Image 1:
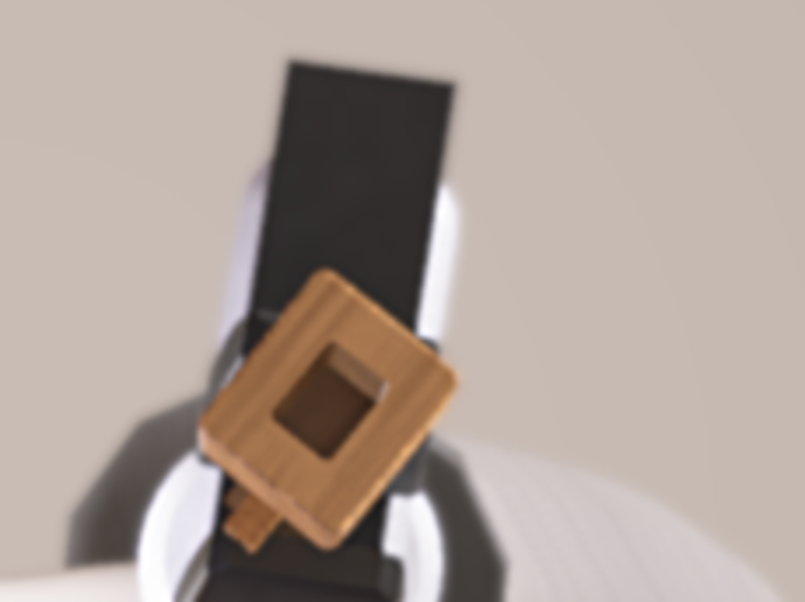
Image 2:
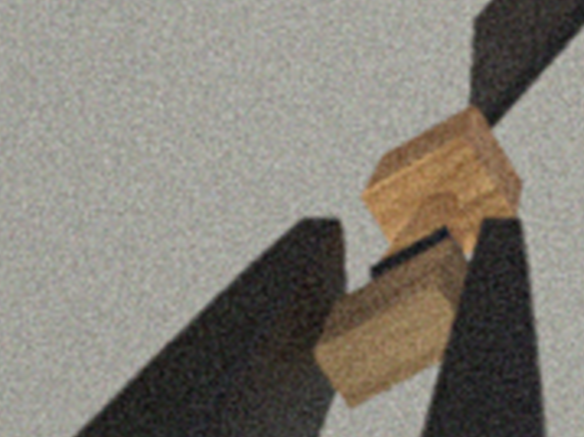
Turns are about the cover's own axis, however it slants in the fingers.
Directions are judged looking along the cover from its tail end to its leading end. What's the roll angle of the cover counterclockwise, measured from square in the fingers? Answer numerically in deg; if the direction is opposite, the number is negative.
30
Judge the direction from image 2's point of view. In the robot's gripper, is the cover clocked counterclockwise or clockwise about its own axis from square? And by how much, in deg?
Counterclockwise, 30°
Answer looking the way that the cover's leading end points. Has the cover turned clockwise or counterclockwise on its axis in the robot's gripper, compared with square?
Counterclockwise
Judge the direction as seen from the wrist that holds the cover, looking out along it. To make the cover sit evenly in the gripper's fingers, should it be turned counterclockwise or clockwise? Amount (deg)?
Clockwise, 30°
